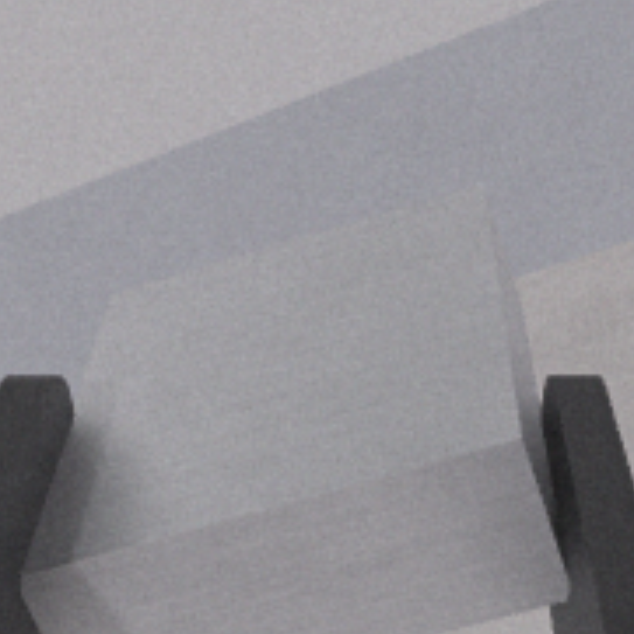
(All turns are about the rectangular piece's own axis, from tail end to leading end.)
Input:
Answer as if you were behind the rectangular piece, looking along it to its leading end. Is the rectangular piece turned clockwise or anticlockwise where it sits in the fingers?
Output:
Anticlockwise
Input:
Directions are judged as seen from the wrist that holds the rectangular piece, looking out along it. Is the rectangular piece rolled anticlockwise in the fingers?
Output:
Yes
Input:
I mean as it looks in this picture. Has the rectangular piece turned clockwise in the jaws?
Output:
No
